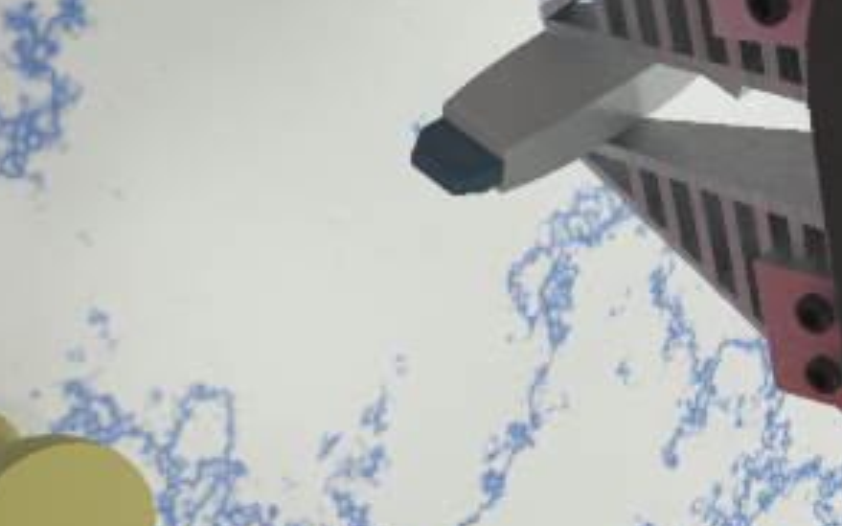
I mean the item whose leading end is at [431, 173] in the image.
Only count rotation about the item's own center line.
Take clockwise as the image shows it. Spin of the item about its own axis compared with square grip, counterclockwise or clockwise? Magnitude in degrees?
clockwise, 26°

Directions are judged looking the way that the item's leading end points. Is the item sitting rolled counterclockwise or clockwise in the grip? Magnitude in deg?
counterclockwise, 26°

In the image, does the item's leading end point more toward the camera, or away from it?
toward
